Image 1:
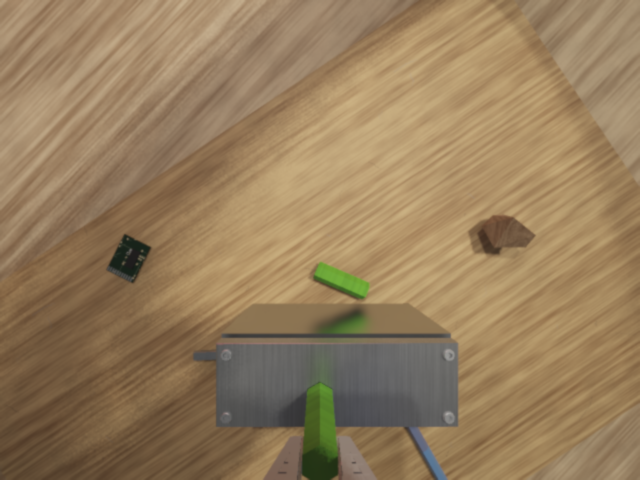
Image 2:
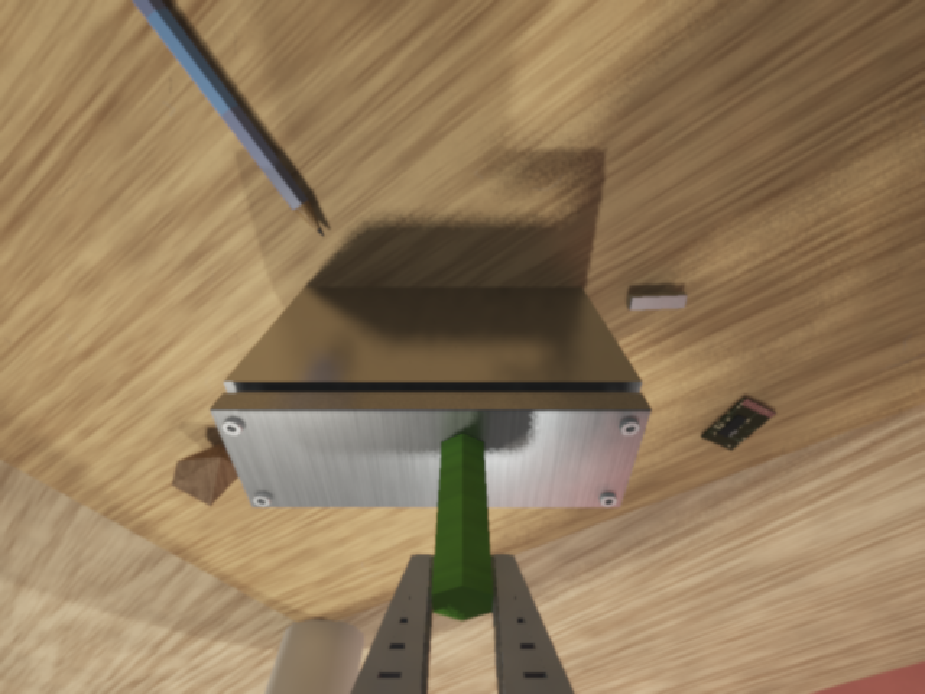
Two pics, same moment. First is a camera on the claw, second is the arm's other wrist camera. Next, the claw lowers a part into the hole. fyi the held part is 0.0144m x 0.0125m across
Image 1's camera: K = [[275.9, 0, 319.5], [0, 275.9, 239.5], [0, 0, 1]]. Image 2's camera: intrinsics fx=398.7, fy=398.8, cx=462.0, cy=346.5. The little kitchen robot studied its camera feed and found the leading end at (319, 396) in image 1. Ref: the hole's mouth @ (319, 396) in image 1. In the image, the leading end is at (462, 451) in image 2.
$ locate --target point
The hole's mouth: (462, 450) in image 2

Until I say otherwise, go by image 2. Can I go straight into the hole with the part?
Yes. It's lined up and straight, so push it straight in.

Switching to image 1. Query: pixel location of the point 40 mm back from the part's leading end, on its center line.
(320, 460)

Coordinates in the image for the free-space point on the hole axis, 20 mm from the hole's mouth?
(319, 422)

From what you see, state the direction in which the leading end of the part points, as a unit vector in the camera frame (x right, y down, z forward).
[0.00, 0.00, 1.00]

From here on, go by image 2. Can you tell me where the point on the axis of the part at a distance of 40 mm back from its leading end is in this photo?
(462, 592)

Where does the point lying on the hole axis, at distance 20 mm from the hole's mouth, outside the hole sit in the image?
(462, 509)

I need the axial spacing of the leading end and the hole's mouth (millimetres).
0.2 mm

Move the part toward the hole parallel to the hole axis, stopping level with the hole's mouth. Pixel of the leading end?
(462, 450)

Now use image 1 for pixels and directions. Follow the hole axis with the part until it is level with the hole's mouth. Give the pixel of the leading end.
(319, 396)

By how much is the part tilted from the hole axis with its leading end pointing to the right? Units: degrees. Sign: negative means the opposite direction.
-0.1
